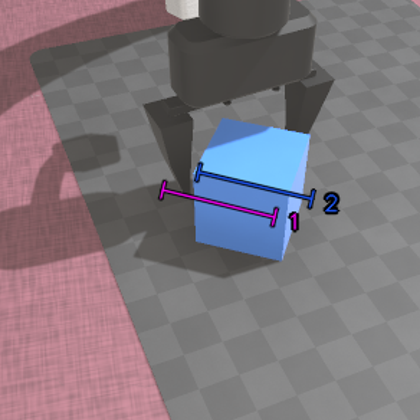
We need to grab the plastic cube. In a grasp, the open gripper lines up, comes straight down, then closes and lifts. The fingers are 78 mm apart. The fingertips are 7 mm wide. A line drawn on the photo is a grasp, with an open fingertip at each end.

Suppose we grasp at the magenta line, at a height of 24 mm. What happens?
A finger hits the plastic cube on the way in.
